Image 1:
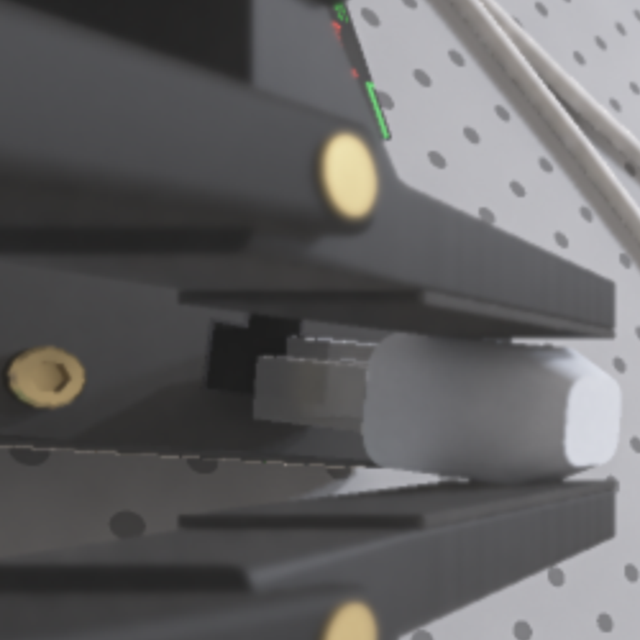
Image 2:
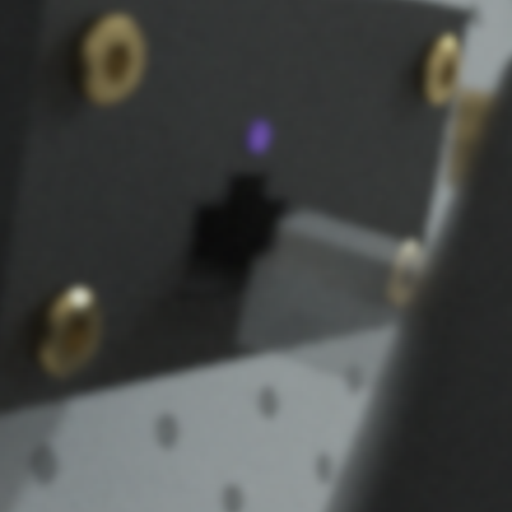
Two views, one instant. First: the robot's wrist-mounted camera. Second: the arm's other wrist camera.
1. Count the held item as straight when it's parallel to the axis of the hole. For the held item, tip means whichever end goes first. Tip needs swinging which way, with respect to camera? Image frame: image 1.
Away from the camera.

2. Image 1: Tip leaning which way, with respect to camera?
Toward the camera.

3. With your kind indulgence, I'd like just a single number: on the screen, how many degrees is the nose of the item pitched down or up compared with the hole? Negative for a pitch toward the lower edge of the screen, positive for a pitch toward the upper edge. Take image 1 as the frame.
+6°

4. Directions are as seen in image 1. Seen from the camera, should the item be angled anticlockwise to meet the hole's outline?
No

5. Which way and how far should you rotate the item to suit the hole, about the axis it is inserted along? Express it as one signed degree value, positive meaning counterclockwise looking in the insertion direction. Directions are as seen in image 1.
-6°

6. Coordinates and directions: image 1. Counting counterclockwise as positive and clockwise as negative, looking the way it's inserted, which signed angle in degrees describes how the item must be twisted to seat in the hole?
-6°

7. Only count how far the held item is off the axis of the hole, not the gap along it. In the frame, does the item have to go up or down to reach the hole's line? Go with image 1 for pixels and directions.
It has to go up in the frame.

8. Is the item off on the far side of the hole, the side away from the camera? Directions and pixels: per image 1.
Yes
